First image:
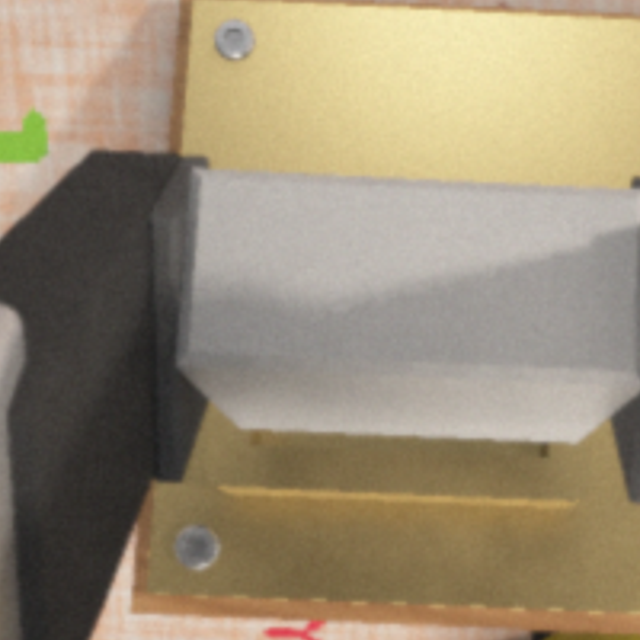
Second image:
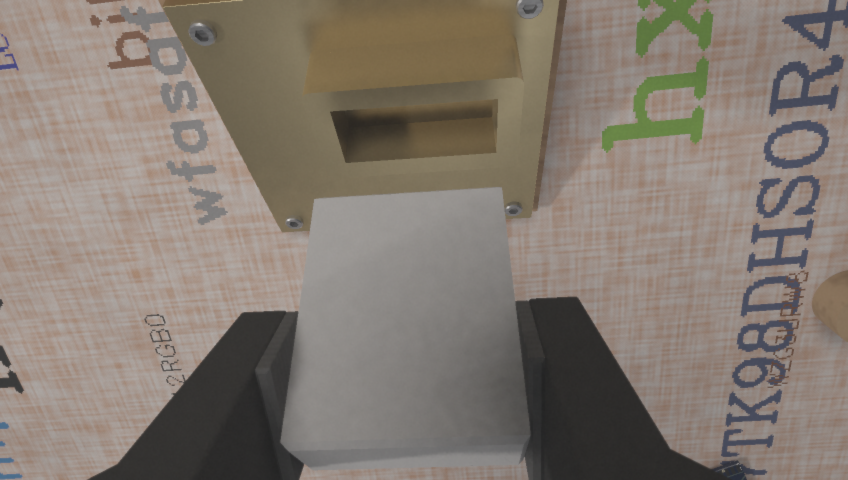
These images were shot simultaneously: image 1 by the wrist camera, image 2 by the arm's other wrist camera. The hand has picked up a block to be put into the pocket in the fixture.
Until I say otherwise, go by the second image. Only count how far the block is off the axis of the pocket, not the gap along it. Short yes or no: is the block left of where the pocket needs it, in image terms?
Yes

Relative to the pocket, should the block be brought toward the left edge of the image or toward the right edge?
It should be brought toward the right edge.

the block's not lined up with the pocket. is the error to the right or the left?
to the left

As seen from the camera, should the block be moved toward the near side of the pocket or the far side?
far
